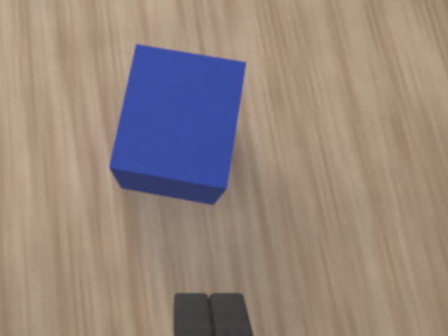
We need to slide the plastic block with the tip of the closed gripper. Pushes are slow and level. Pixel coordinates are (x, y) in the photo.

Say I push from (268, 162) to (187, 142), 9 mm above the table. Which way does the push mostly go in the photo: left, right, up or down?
left

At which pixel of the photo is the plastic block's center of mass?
(177, 131)

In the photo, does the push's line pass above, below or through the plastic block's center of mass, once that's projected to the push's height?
Through it

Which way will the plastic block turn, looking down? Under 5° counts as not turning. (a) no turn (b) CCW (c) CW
a
